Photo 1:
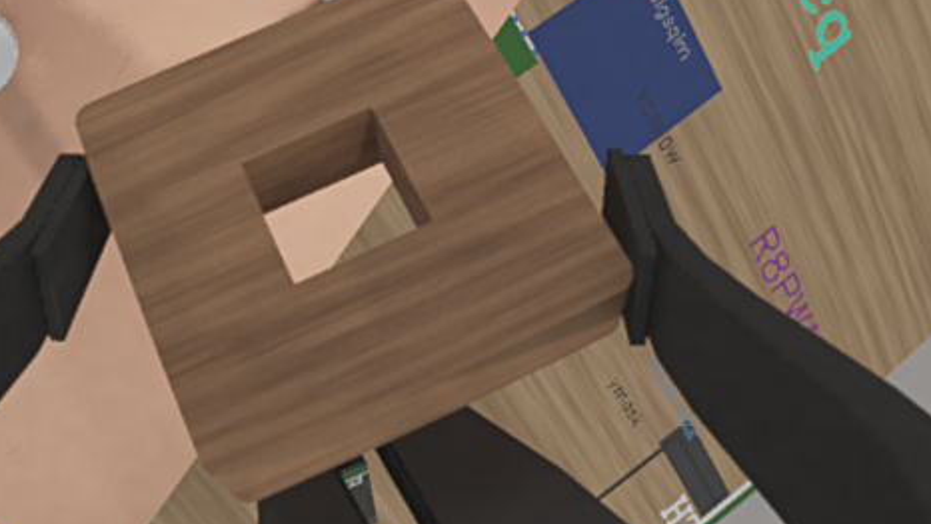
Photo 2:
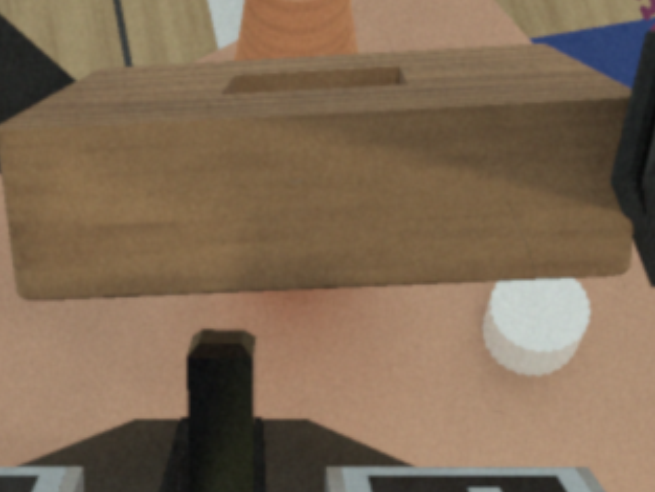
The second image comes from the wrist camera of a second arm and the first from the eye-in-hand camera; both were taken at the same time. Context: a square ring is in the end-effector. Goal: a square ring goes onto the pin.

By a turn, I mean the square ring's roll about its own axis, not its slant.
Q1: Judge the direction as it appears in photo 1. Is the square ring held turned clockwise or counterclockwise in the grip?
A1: Counterclockwise
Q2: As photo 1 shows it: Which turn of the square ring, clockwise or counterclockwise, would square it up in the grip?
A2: Clockwise
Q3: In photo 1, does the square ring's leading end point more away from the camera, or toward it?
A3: Away
